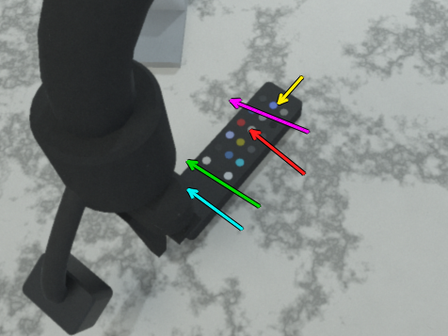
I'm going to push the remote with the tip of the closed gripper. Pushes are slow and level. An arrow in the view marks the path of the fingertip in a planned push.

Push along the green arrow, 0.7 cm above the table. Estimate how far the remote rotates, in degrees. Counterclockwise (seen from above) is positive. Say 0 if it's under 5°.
-35

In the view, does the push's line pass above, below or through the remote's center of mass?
Below it

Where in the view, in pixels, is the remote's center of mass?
(232, 156)

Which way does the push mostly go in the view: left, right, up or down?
left

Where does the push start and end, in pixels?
From (258, 206) to (188, 161)
